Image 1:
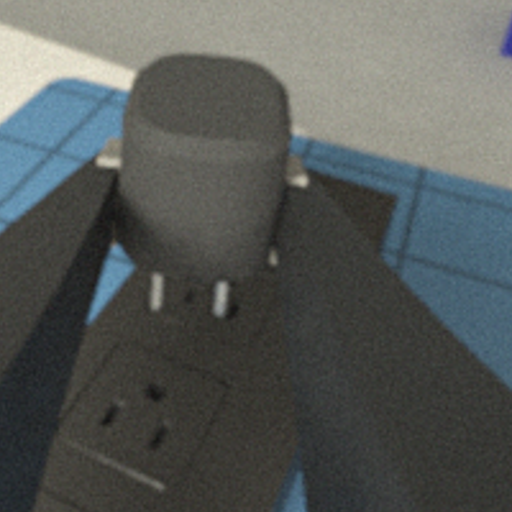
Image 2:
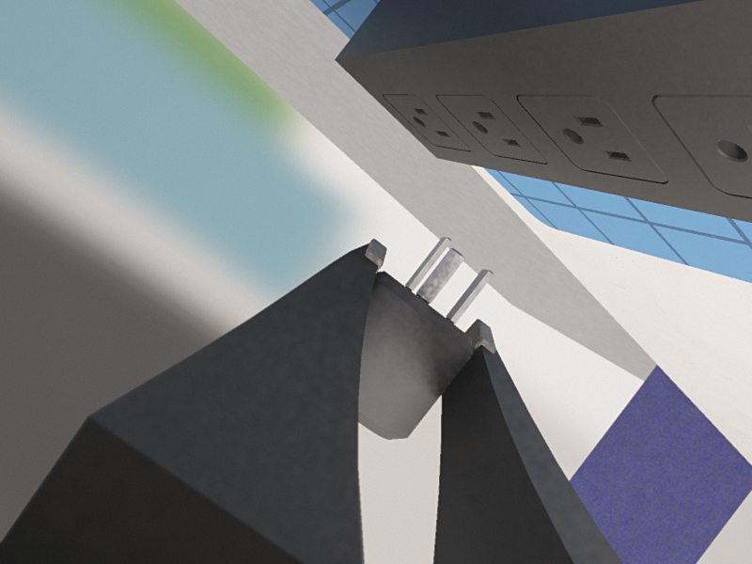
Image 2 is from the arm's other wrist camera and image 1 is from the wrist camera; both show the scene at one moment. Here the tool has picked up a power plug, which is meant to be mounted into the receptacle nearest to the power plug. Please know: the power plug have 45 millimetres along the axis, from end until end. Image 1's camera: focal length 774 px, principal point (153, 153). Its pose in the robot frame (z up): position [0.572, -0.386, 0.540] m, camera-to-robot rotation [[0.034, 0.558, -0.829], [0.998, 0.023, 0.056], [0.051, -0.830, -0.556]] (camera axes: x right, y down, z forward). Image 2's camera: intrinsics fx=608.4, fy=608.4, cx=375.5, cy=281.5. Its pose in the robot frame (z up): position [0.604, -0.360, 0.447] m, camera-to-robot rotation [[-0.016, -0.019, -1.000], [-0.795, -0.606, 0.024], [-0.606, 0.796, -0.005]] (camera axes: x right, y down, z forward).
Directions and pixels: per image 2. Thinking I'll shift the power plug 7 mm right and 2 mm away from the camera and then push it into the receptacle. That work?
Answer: No. Turn the power plug 20.9 degrees clockwise, as seen from its back end. Then make that move, and push it straight in.
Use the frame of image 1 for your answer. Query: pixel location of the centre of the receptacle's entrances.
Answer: (145, 408)
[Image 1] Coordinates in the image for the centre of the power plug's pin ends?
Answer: (189, 285)
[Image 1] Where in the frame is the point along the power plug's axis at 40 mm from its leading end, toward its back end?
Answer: (207, 118)
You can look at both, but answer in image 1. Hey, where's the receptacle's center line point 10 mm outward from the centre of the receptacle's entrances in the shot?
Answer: (147, 380)
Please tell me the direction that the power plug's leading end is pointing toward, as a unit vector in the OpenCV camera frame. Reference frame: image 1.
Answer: [-0.06, 0.85, 0.53]
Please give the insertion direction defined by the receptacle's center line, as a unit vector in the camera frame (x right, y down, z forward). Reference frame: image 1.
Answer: [-0.05, 0.83, 0.56]
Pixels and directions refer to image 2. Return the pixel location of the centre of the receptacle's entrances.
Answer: (588, 137)
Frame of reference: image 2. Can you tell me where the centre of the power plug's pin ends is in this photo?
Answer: (463, 253)
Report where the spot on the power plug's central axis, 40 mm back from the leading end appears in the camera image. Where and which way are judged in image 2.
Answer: (364, 381)
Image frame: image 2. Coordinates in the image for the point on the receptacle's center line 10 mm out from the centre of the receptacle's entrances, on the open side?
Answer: (564, 169)
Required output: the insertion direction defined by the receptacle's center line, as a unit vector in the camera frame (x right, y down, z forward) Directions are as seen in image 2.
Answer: [0.61, -0.80, 0.01]
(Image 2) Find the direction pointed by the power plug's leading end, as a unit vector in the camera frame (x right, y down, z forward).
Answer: [0.61, -0.79, -0.03]
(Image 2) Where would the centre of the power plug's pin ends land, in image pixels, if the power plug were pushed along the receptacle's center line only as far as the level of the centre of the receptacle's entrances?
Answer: (566, 118)
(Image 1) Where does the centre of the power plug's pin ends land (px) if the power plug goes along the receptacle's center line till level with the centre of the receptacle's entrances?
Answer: (176, 414)
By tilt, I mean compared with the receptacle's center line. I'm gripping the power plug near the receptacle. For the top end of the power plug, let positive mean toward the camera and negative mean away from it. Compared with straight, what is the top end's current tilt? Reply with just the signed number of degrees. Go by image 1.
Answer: -1.9
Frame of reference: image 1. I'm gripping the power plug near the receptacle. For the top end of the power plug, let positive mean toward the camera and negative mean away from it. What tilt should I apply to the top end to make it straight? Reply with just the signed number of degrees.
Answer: 1.9
